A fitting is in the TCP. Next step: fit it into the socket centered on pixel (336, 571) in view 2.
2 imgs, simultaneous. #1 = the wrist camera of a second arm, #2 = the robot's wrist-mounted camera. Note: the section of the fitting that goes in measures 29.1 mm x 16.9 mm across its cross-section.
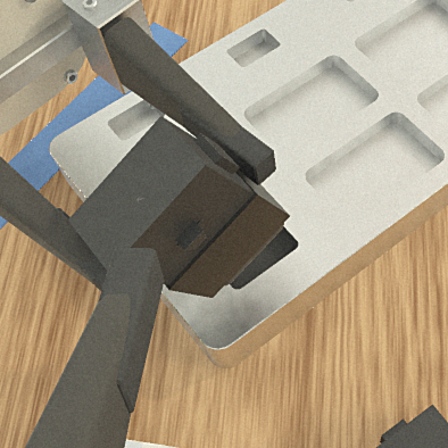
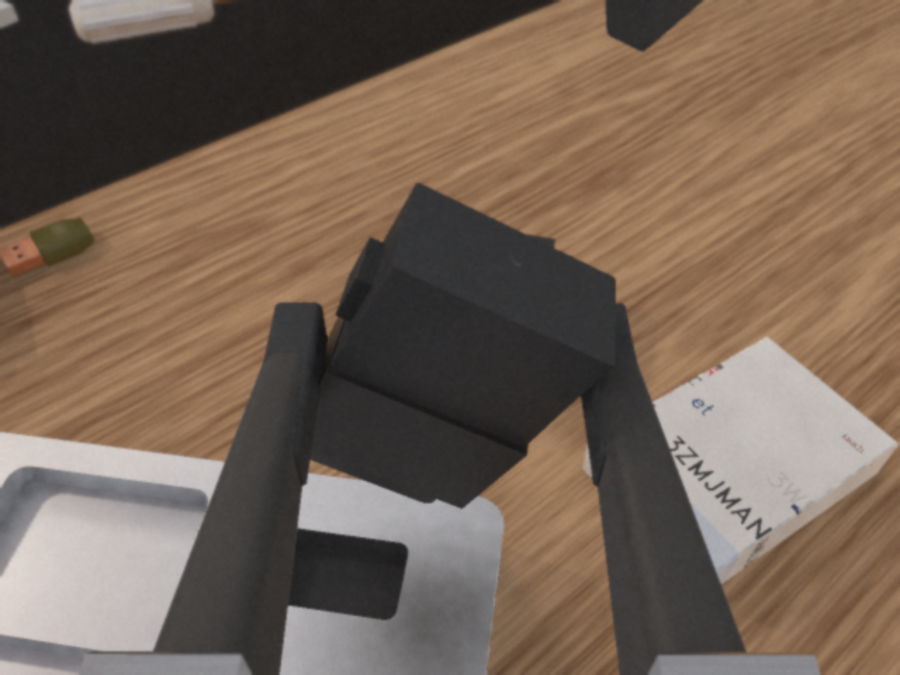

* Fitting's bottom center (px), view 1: (241, 239)
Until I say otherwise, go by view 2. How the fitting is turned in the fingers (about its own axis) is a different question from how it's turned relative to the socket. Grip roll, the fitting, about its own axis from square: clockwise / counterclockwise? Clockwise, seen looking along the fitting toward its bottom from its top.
Clockwise
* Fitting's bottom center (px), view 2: (375, 448)
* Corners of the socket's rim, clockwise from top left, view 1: (206, 257), (271, 212), (301, 245), (236, 292)
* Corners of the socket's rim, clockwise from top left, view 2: (283, 525), (410, 543), (394, 621), (258, 601)
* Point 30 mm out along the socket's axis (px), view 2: (320, 504)
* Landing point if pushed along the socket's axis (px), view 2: (385, 532)
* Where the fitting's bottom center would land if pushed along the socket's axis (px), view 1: (253, 285)
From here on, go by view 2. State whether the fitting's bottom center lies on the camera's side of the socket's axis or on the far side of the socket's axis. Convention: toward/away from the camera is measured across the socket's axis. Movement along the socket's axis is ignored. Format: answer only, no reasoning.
Far side
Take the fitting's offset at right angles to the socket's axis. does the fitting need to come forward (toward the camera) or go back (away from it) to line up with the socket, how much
forward, 7.1 mm
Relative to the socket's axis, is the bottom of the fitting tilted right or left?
Left
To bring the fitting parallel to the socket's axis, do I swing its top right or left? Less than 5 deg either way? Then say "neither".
Left
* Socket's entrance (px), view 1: (254, 251)
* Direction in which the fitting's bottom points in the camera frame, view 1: [0.32, 0.15, 0.94]
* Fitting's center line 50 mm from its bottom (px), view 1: (154, 201)
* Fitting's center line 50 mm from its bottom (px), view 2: (487, 305)
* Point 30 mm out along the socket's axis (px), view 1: (245, 210)
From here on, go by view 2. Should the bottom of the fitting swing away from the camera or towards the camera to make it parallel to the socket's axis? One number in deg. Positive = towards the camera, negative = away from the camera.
+10
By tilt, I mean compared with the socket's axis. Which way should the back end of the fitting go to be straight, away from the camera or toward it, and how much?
Away from the camera, 10 degrees.
